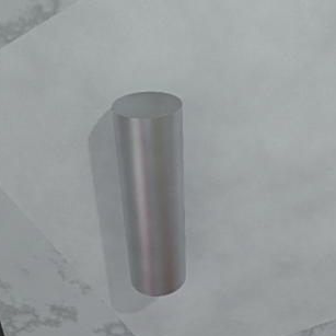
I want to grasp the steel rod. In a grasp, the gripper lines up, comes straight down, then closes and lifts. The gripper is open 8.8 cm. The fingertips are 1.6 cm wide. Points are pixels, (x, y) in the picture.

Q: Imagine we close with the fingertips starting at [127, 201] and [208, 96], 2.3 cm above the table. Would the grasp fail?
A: Yes
